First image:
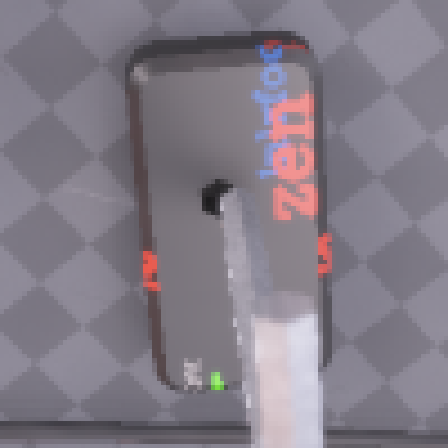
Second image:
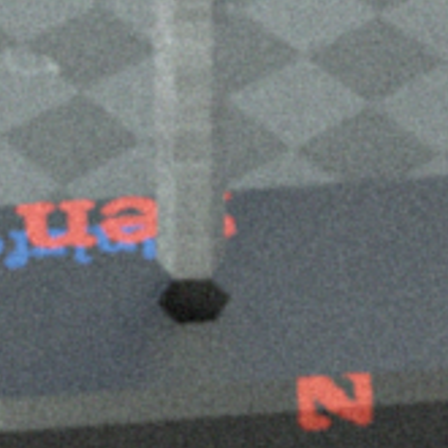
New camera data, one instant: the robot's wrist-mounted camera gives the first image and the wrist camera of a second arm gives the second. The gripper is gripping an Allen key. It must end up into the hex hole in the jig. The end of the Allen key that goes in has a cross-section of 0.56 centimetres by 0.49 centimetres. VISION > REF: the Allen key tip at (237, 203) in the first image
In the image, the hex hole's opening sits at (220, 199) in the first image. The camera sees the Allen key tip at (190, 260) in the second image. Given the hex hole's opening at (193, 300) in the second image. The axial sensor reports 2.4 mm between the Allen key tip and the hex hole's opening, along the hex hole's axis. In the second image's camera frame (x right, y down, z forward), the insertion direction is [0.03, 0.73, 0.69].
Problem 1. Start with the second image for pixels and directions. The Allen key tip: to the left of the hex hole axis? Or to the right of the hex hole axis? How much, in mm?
0 mm

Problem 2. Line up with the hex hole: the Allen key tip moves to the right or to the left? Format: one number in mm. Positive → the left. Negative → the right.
0

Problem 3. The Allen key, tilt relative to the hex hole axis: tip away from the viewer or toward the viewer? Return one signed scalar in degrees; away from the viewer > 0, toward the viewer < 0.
1

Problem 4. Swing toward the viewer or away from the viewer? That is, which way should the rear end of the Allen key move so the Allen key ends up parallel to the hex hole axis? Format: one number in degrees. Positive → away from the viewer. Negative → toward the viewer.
1

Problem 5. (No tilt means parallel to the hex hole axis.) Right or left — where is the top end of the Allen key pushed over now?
It is pushed over to the right.

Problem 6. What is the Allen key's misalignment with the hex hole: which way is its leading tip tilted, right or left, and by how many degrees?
Left, 2 degrees
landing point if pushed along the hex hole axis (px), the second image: (191, 282)

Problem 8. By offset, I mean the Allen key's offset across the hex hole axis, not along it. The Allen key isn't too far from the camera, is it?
Yes, it is.
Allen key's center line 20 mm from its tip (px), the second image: (190, 72)
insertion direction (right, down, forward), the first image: [-0.11, -0.43, 0.90]

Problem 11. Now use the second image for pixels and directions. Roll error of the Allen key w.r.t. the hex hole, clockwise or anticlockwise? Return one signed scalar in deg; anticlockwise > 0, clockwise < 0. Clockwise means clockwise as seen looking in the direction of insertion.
0

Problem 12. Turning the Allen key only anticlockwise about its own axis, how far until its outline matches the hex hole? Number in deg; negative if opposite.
0
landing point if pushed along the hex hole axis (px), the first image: (236, 197)
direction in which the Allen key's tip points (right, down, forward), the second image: [0.00, 0.72, 0.70]
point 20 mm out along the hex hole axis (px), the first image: (231, 259)
